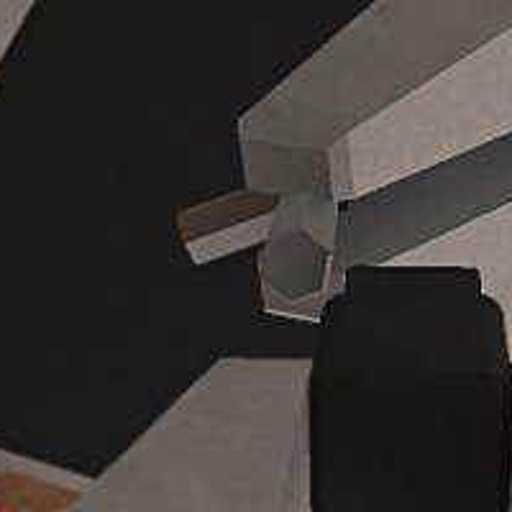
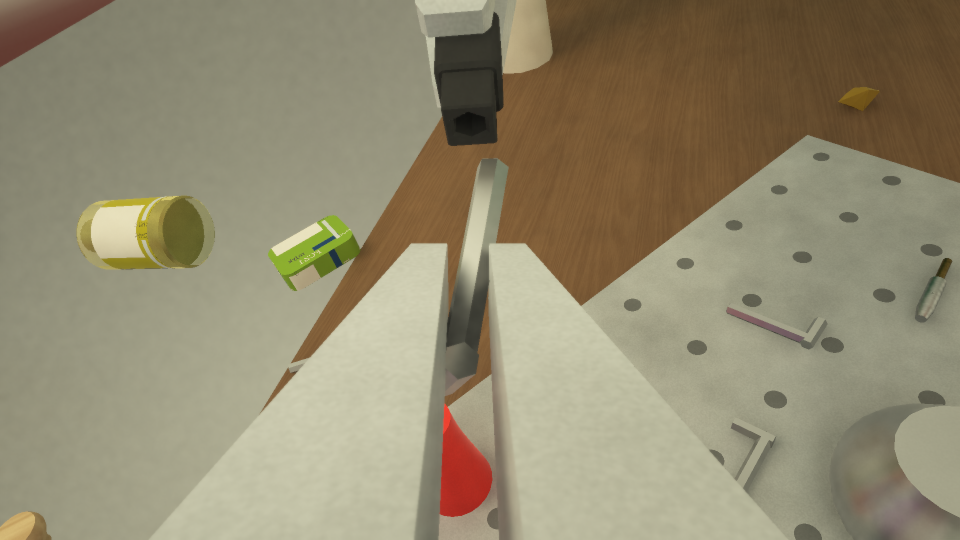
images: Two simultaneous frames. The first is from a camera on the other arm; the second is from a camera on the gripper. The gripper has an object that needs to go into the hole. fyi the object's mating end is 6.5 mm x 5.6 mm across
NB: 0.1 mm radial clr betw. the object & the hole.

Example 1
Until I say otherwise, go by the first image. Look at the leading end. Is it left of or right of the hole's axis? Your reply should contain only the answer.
left
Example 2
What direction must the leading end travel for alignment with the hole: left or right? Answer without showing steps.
right
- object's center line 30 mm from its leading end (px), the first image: [308, 209]
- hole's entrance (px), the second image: [470, 127]
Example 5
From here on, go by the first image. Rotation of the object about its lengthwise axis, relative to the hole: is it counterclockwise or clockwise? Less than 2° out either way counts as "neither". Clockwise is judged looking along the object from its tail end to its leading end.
clockwise
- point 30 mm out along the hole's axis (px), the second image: [470, 268]
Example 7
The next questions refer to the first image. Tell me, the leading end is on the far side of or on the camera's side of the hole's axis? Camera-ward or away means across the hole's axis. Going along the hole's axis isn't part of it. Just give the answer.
camera's side
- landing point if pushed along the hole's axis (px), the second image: [492, 158]
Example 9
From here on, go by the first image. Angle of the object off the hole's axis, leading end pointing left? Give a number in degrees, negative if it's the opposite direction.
-1
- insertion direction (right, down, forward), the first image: [0.01, 0.44, -0.90]
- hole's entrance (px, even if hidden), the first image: [412, 319]
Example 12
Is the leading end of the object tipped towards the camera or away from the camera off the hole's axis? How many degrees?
towards, 10°
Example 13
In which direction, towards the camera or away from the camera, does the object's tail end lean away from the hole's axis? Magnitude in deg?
away, 10°
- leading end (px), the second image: [493, 165]
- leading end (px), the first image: [295, 268]
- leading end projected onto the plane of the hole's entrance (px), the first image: [294, 276]
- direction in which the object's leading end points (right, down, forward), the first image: [0.05, 0.28, -0.96]
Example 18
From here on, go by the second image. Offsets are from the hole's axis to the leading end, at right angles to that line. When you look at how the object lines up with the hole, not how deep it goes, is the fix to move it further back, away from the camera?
No
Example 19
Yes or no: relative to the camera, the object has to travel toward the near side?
Yes
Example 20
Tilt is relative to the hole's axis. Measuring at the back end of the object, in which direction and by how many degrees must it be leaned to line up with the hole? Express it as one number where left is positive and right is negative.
-10°
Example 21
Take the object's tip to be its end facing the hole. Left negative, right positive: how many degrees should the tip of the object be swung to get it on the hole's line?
-10°
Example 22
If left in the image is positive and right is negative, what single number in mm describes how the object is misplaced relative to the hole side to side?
-4.3 mm
